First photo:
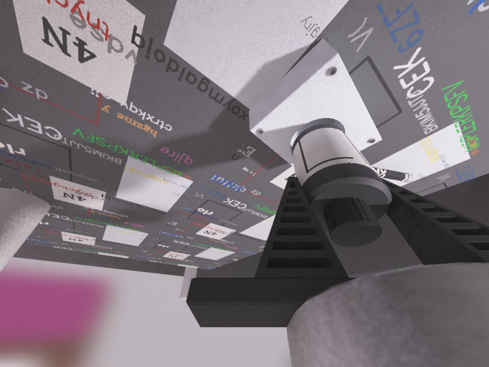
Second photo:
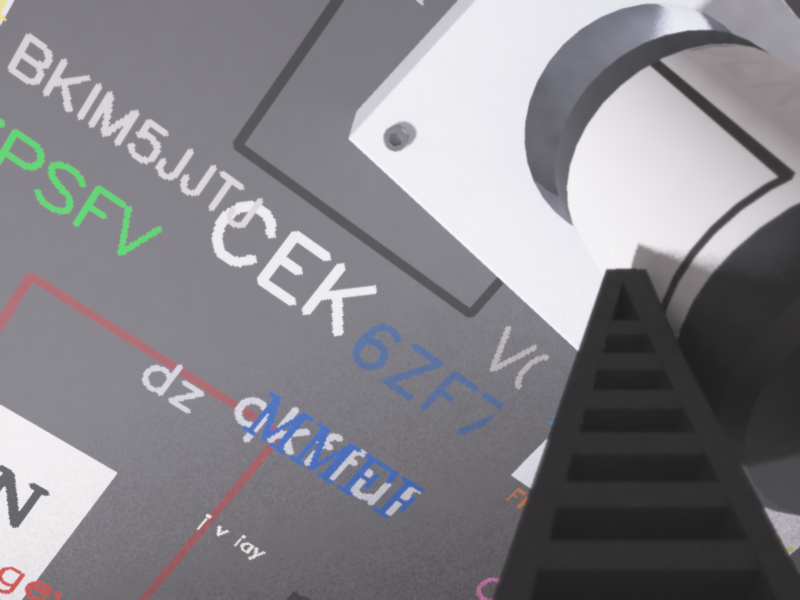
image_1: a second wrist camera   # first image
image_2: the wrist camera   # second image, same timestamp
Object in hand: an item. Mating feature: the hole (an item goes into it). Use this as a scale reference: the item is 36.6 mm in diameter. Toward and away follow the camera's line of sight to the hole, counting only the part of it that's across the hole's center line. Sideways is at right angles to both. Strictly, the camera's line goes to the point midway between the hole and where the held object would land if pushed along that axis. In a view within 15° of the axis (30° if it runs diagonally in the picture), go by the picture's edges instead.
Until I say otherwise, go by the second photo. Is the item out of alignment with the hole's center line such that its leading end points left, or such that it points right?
Left
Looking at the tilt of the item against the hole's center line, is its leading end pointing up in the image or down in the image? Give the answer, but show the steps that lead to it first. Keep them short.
Leading end at (667, 145)
30 mm back along its center line: (762, 244)
If it were straight, that would be at (744, 198)
The difference has a component of 49.3 px down in the image
At about 8.01 px/mm, that's 49.3 / 8.01 = 6.2 mm
Its rear end leans asin(6.2 / 30) = 12° that way, so its leading end points up in the image
Final answer: Up
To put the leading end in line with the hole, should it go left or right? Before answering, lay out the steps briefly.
Leading end at (667, 145), hole at (642, 129)
Gap along the axis ≈ 8.1 mm
Pushed straight in, it lands at (651, 135)
Its miss has a component of 9.7 px right
Scale that way ≈ 6.11 px/mm
Offset = 9.7 / 6.11 = 1.6 mm
Final answer: Left
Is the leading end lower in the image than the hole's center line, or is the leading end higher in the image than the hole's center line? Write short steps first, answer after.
Leading end at (667, 145), hole at (642, 129)
Gap along the axis ≈ 8.1 mm
Pushed straight in, it lands at (651, 135)
Its miss has a component of 6.1 px down in the image
Scale that way ≈ 6.17 px/mm
Offset = 6.1 / 6.17 = 1.0 mm
Final answer: Lower
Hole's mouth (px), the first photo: (316, 141)
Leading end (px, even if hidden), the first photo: (317, 147)
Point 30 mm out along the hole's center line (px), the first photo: (328, 171)
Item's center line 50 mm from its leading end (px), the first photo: (339, 197)
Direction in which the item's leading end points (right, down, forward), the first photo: [0.12, -0.64, 0.76]
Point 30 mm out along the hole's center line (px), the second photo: (708, 173)
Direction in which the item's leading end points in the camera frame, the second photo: [-0.12, -0.57, 0.81]
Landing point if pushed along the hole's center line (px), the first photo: (314, 140)
